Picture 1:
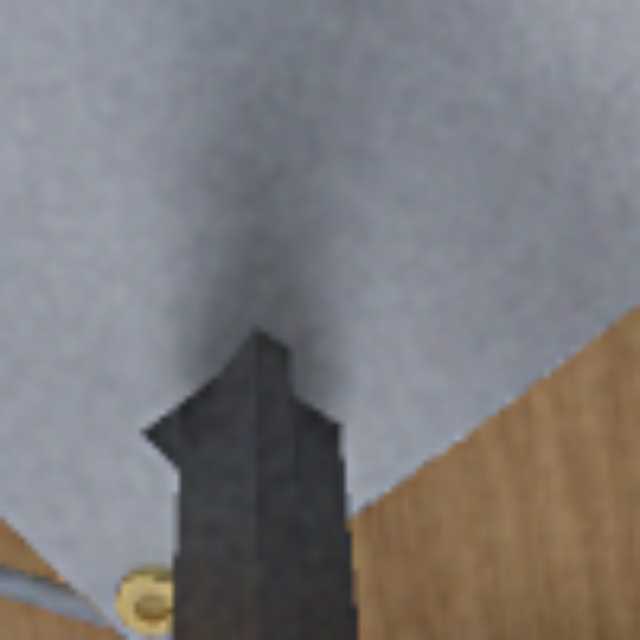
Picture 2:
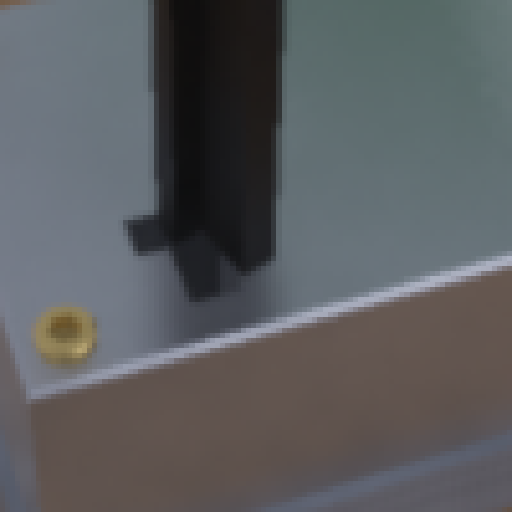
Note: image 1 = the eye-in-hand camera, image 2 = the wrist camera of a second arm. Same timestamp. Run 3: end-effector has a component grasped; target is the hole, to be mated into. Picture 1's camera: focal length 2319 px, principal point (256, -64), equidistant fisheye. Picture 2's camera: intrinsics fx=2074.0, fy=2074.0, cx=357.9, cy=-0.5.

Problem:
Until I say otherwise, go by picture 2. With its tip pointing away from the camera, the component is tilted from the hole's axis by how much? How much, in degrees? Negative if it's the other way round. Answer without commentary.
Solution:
0
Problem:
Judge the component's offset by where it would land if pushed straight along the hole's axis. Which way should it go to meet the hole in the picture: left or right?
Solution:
Left
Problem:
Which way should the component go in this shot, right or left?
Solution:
It should go left.
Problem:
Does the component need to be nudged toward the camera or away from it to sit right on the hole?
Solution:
Toward it
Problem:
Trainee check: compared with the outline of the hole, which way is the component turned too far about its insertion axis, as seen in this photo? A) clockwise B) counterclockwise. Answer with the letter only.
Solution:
B
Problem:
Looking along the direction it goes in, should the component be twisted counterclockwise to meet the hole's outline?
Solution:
No.
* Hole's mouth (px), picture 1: (245, 441)
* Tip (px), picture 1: (272, 409)
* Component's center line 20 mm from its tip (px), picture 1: (275, 523)
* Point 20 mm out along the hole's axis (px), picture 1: (246, 558)
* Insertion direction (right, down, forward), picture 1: [-0.01, -0.26, 0.96]
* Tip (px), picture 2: (229, 234)
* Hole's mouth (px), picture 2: (198, 250)
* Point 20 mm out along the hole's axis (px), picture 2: (197, 126)
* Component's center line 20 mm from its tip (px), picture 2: (230, 110)
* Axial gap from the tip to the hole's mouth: 0.1 mm
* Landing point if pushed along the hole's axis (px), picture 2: (229, 235)
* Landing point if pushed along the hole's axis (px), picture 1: (272, 408)
